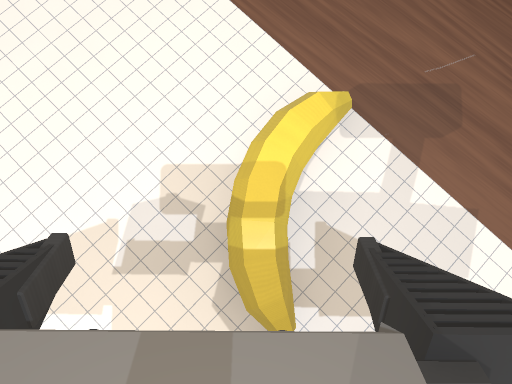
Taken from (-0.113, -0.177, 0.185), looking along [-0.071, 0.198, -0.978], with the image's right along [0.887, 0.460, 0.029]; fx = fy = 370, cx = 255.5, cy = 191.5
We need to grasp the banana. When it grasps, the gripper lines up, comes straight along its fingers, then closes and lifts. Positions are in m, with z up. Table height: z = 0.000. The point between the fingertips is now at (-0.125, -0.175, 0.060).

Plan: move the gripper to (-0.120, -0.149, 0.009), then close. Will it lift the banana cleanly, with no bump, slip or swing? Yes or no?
Yes

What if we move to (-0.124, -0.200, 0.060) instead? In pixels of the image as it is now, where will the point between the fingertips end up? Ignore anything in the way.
(180, 320)

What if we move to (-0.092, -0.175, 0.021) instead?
(290, 289)

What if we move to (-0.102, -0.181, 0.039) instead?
(265, 294)
